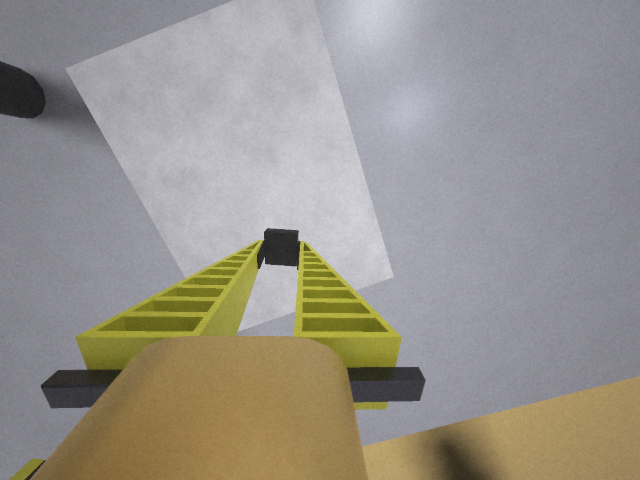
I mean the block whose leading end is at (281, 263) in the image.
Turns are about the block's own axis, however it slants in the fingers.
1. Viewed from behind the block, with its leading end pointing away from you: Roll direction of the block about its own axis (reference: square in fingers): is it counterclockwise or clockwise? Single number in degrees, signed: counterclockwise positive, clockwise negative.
-6
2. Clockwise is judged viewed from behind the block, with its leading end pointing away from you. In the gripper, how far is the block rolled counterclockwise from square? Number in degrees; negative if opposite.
-6
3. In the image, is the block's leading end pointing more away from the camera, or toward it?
away
